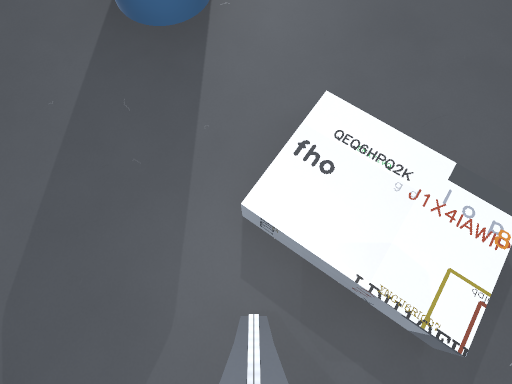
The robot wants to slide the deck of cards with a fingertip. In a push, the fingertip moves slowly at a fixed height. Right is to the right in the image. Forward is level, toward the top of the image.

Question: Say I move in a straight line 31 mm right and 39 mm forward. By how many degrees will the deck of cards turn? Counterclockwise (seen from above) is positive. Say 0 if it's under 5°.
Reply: -15

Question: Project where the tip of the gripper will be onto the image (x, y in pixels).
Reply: [341, 213]

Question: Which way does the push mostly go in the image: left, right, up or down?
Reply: up
